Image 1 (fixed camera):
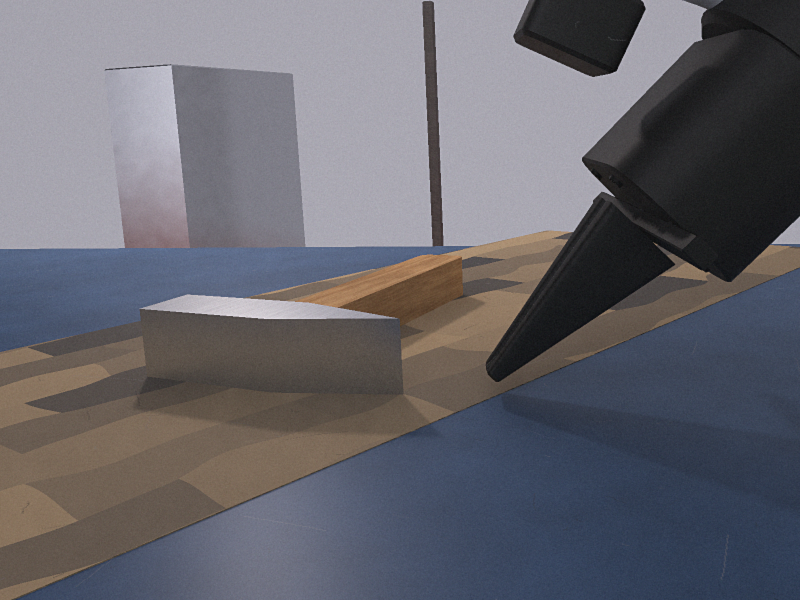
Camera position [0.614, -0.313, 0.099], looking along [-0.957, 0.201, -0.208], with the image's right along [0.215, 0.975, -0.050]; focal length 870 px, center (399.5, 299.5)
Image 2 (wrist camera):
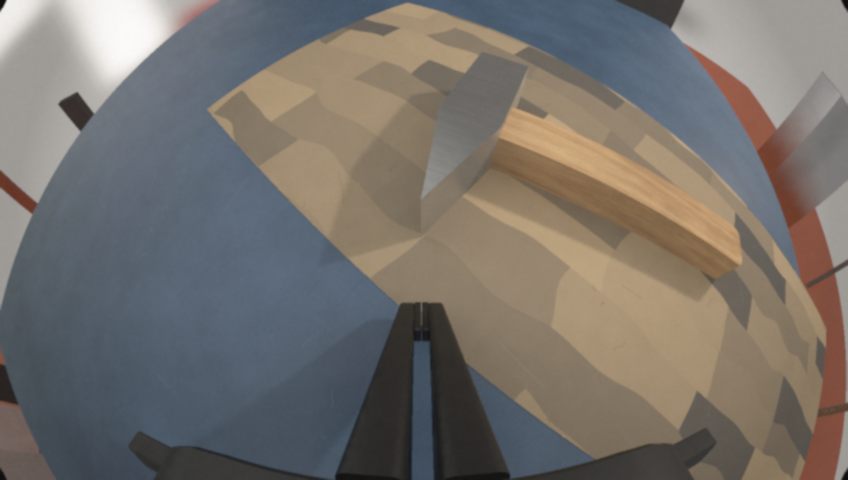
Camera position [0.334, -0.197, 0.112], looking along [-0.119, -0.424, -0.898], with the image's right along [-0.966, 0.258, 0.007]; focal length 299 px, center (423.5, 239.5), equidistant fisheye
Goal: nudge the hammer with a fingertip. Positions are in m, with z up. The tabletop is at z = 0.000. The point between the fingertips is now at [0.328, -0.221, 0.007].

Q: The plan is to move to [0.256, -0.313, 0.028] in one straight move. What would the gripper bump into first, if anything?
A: The hammer

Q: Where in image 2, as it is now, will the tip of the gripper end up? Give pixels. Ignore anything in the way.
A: [511, 81]

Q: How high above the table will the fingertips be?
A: 0.028 m
